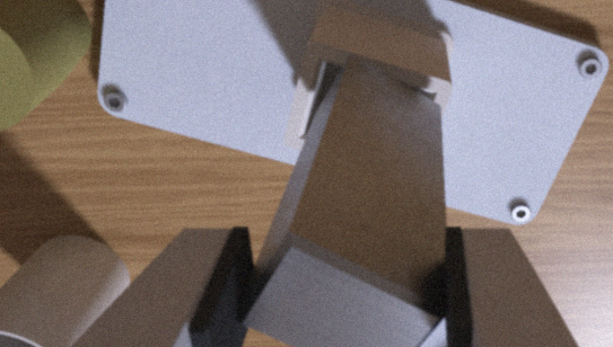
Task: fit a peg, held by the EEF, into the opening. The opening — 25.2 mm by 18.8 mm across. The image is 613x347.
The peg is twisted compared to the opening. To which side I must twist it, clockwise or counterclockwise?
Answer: Counterclockwise
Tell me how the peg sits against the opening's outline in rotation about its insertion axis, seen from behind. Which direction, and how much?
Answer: Clockwise, 14 degrees
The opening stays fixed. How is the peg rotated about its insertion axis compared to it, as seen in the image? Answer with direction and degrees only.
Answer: clockwise 14 degrees
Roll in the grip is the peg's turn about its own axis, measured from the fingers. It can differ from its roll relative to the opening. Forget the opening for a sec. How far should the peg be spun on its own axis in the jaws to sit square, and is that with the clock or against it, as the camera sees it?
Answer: 31 degrees against the clock
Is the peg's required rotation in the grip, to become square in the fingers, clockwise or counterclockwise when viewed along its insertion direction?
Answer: Counterclockwise
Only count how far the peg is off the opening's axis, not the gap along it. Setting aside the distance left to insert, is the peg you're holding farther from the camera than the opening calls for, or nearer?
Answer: Nearer
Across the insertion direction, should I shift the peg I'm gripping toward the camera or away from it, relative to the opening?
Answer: I should shift it away from the camera.
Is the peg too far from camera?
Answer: No
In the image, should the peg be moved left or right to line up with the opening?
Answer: Left
